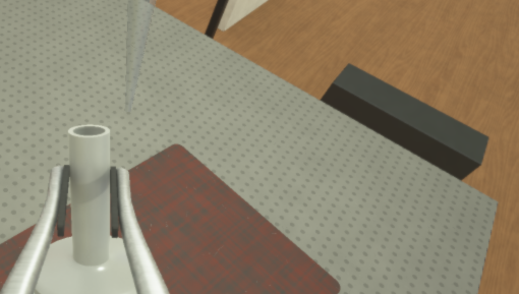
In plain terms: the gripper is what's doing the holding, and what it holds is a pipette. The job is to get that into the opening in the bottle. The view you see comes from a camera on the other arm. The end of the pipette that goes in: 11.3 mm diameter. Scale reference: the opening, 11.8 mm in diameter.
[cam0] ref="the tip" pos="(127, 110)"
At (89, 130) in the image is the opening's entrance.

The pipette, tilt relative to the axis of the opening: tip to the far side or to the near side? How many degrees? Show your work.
If it were straight, the pipette would be seen about 75° from end-on
It's seen about 65° from end-on
Its tail end leans 75 - 65 = 10° to the near side, so its tip points to the far side
Final answer: 10 degrees to the far side

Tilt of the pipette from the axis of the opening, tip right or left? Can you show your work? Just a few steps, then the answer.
Tip at (127, 110)
30 mm back along its center line: (138, 27)
If it were straight, that would be at (129, 24)
The difference has a component of 8.0 px right
At about 2.99 px/mm, that's 8.0 / 2.99 = 2.7 mm
Its tail end leans asin(2.7 / 30) = 5° that way, so its tip points left
Final answer: Left

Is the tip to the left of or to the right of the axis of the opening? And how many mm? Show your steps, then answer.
Tip at (127, 110), opening at (89, 130)
Gap along the axis ≈ 5.8 mm
Pushed straight in, it lands at (127, 125)
Its miss has a component of 38.5 px right
Scale that way ≈ 2.72 px/mm
Offset = 38.5 / 2.72 = 14.2 mm
Final answer: 14.2 mm right

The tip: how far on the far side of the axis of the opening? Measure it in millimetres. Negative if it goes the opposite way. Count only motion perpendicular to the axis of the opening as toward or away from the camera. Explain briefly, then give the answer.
Tip at (127, 110), opening at (89, 130)
Gap along the axis ≈ 5.8 mm
Pushed straight in, it lands at (127, 125)
Its miss has a component of 4.8 px to the far side
Scale that way ≈ 0.8 px/mm
Offset = 4.8 / 0.8 = 6.0 mm
Final answer: 6.0
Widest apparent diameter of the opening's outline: 32 px
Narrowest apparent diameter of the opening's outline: 10 px
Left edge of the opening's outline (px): (72, 130)
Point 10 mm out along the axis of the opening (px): (88, 103)
